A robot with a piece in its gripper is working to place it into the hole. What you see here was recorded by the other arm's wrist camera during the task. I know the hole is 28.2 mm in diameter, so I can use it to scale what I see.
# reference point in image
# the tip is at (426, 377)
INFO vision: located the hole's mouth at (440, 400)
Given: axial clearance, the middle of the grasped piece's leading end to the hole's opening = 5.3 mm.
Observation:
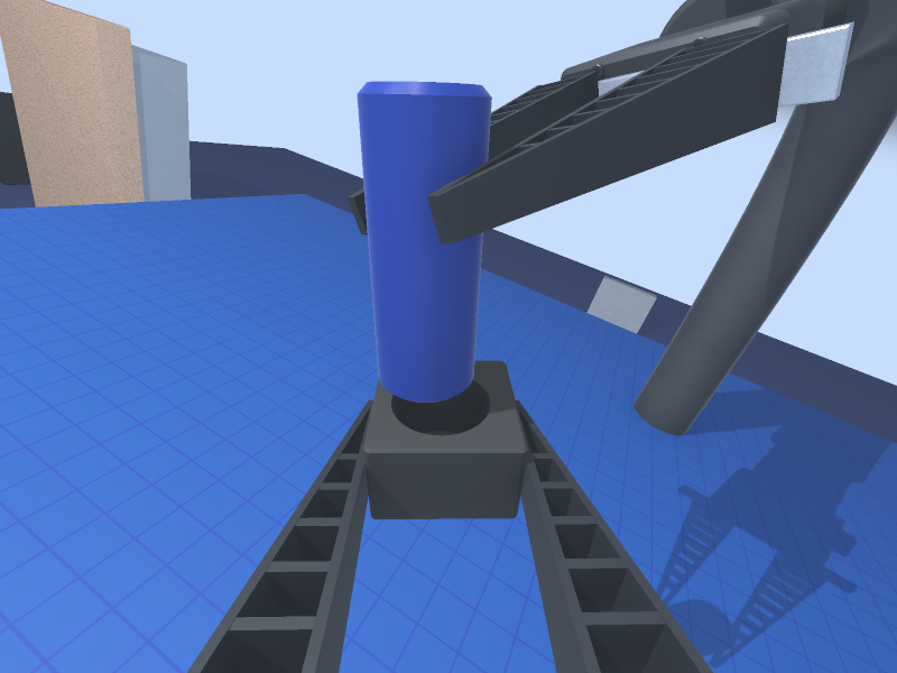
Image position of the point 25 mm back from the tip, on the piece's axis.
(426, 297)

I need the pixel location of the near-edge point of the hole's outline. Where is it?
(441, 435)

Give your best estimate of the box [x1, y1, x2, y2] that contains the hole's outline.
[391, 372, 490, 435]

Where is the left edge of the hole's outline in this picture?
(391, 400)

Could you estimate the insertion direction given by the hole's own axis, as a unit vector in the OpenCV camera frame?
[-0.02, 0.87, 0.50]

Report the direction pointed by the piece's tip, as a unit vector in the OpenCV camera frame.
[-0.02, 0.87, 0.50]

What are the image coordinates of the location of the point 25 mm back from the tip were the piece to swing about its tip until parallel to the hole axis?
(425, 297)

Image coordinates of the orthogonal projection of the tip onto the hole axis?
(441, 385)

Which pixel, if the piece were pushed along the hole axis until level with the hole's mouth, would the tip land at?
(426, 392)

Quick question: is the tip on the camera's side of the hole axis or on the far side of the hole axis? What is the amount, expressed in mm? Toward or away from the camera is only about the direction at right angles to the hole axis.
4 mm to the far side

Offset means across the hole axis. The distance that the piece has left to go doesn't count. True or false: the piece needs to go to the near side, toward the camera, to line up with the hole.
True

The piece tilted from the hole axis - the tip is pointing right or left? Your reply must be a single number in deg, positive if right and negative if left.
0

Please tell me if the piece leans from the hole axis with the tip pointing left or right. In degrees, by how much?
0°
